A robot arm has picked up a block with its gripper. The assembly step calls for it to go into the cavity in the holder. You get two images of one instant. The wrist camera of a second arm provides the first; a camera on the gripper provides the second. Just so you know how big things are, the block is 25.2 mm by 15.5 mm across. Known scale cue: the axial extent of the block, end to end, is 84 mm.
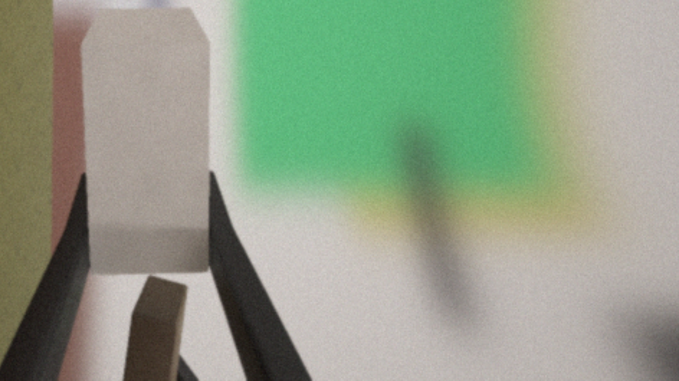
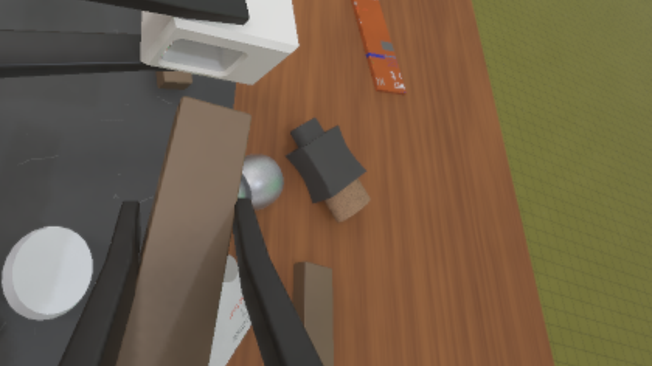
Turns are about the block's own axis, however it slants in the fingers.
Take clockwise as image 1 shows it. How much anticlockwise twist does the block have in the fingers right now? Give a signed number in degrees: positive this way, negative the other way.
9.5

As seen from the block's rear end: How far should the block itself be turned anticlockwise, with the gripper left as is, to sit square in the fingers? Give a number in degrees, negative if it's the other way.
9.5
